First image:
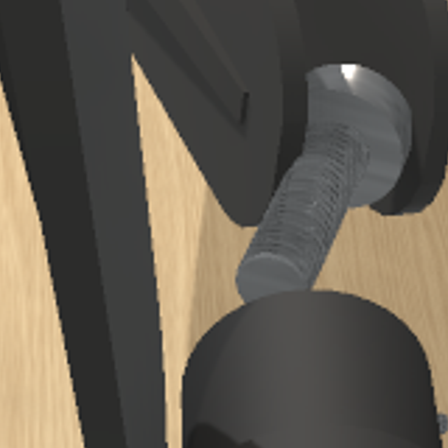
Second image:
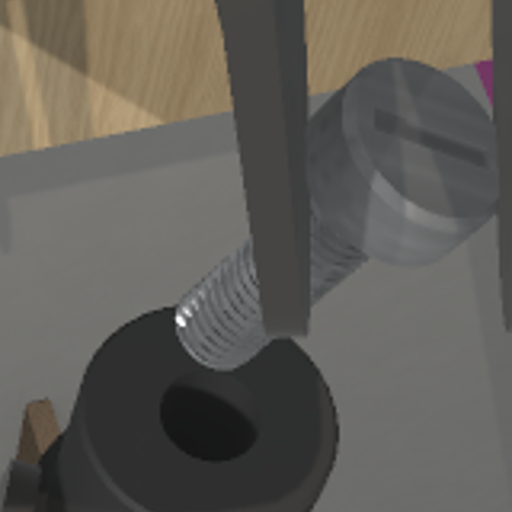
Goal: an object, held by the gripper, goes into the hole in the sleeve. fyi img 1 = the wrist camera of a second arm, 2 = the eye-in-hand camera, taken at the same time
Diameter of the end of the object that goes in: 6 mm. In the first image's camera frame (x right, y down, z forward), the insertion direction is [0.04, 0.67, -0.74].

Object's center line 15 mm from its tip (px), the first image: [319, 185]
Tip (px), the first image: [270, 287]
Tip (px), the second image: [213, 330]
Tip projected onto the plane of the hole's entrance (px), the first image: [277, 381]
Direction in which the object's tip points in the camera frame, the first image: [-0.27, 0.63, -0.73]
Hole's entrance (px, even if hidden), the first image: [306, 387]
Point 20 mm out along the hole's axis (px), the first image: [292, 230]
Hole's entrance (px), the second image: [210, 415]
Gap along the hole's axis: 11.6 mm
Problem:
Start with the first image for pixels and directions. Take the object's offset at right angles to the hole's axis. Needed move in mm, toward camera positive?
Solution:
-0.7 mm
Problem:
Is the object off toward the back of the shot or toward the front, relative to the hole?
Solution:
Toward the front
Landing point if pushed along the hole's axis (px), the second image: [180, 416]
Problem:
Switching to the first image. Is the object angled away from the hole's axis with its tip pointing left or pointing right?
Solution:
Left
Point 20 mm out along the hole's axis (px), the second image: [273, 261]
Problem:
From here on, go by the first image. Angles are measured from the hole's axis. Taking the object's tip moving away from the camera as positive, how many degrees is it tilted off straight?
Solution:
-2.4°
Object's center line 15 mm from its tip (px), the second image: [334, 224]
